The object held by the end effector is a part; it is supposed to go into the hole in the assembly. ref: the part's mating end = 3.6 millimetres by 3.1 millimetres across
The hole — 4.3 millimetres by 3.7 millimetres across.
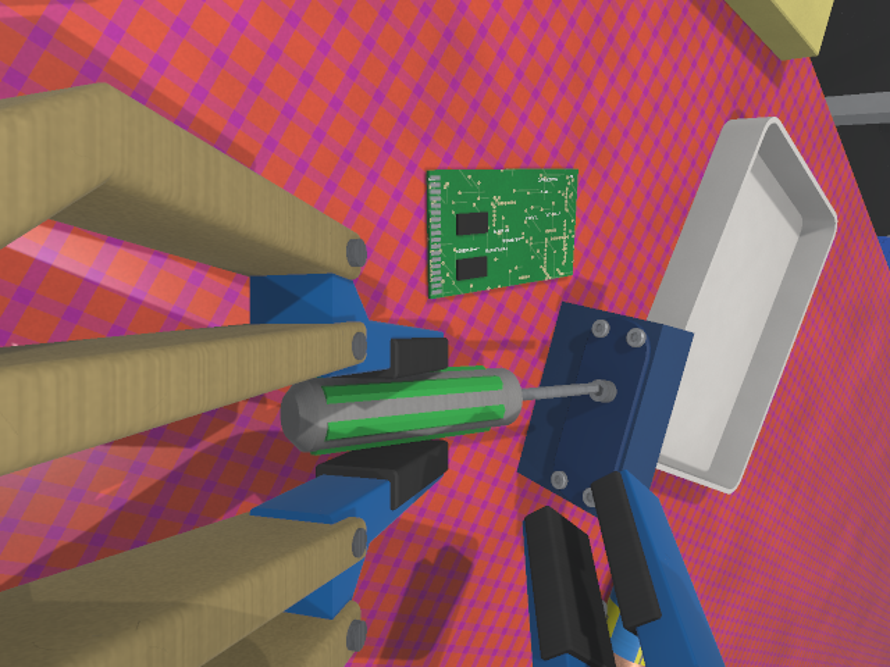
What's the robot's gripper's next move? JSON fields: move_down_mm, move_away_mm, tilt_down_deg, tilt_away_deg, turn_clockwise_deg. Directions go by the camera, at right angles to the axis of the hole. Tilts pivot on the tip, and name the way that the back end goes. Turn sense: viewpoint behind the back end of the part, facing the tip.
{"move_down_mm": 0.7, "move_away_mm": 1.4, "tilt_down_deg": -8, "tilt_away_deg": -2, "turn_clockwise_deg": 12}

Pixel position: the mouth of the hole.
[597, 390]

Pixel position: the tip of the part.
[595, 388]

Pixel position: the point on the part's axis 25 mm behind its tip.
[543, 392]

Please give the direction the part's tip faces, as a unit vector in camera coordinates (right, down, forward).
[0.79, 0.00, 0.62]

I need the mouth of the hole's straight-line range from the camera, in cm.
20.1 cm

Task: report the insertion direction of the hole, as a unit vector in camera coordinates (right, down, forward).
[0.76, 0.14, 0.64]

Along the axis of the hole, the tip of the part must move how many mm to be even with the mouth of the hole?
3.5 mm

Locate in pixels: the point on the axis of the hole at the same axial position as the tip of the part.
[591, 389]

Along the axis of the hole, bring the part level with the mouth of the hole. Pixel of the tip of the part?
[601, 388]
